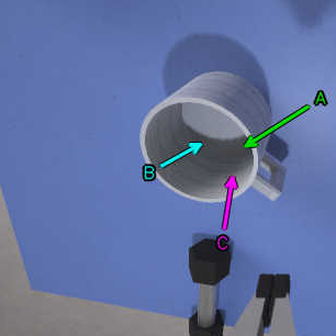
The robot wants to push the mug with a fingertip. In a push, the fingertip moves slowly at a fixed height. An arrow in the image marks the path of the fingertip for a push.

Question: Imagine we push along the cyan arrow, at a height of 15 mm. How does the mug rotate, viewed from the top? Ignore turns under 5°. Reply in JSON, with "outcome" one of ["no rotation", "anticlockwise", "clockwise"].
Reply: {"outcome": "no rotation"}
